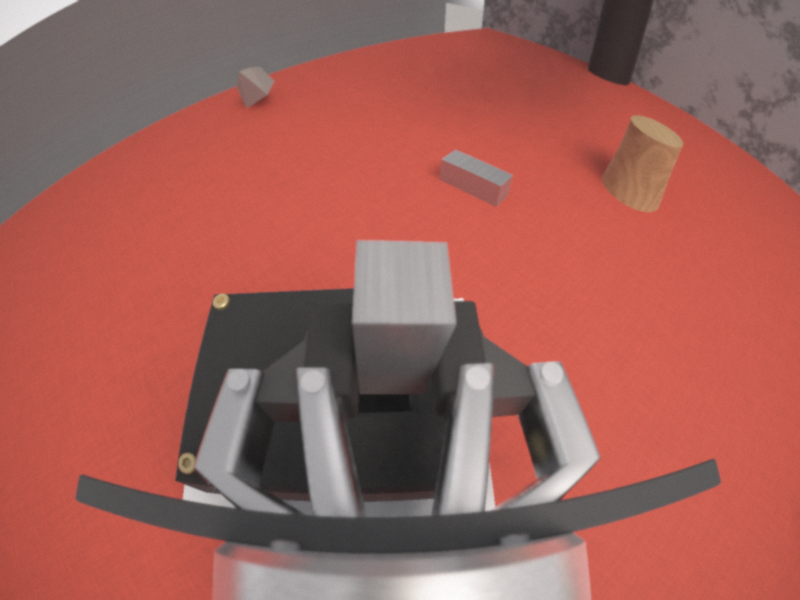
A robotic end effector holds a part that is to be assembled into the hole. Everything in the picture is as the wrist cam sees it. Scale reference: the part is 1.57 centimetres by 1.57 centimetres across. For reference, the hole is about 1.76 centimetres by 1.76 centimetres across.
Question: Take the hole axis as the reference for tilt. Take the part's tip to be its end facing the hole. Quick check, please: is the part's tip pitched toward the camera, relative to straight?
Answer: No
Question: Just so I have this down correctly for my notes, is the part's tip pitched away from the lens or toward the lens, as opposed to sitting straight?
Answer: Away
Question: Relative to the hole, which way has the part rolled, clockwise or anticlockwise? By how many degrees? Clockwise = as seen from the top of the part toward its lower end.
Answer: 1 degree clockwise
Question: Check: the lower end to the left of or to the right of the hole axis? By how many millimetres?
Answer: 3.0 mm right
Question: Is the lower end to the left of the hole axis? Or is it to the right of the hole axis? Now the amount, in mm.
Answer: 3.0 mm right
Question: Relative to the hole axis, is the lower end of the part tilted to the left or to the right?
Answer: Left
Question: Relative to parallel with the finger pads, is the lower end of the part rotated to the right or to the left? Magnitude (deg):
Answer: 4 degrees left
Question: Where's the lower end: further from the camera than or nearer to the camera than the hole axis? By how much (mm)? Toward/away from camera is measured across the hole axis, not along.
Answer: 1.4 mm nearer
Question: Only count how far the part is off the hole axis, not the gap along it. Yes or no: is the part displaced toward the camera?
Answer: Yes
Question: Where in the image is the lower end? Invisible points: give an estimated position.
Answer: (390, 364)
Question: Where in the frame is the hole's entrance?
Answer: (381, 382)
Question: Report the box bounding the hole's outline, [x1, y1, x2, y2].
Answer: [351, 354, 413, 411]
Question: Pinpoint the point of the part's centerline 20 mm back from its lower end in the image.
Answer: (395, 333)
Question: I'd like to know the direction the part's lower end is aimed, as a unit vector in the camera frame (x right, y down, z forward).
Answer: [-0.07, 0.49, 0.87]
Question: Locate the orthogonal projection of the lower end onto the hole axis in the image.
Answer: (379, 360)
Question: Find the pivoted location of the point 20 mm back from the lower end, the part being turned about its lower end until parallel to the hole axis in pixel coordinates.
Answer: (389, 322)
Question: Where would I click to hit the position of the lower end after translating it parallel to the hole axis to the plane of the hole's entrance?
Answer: (391, 385)
